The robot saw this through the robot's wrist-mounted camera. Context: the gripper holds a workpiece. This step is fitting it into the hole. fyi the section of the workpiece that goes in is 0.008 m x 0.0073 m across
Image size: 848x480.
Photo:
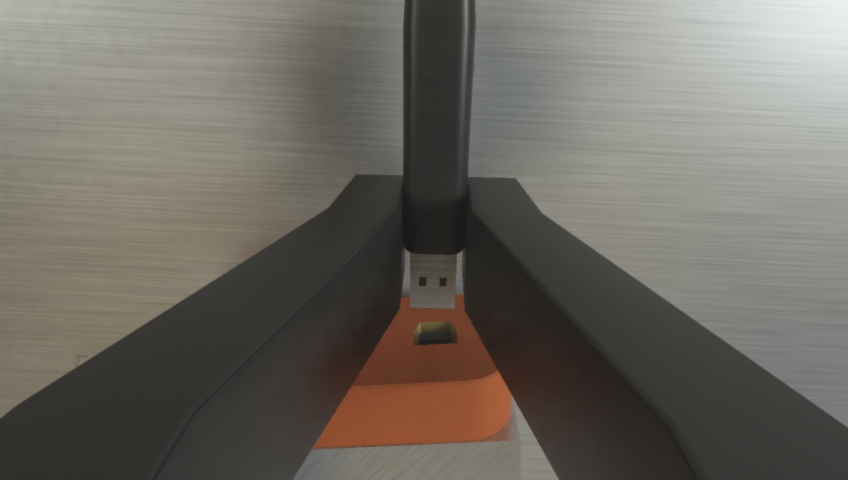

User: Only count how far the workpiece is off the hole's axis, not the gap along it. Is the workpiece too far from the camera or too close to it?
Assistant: Too close to the camera, by 1.5 mm.
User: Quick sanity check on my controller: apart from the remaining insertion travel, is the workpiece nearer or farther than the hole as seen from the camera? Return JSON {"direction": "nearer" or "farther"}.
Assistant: {"direction": "nearer"}
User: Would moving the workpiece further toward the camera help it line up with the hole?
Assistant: No
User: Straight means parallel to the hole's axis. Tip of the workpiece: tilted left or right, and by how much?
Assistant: Left by 5°
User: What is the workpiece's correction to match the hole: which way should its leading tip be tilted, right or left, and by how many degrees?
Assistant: Right, 5 degrees
